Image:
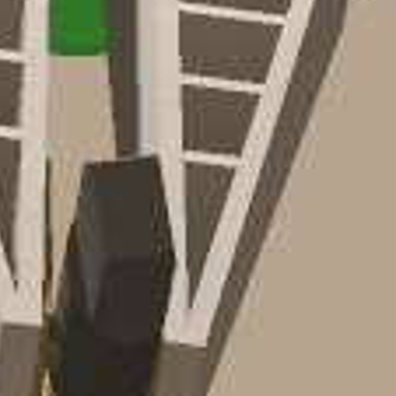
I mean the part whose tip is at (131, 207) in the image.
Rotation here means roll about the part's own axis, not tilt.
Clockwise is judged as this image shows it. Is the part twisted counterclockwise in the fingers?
Yes
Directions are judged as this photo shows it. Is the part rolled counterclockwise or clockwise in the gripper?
Counterclockwise
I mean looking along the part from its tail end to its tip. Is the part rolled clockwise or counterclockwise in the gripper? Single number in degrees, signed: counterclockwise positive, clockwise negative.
-14
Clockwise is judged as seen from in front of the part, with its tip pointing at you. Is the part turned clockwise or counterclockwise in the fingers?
Counterclockwise
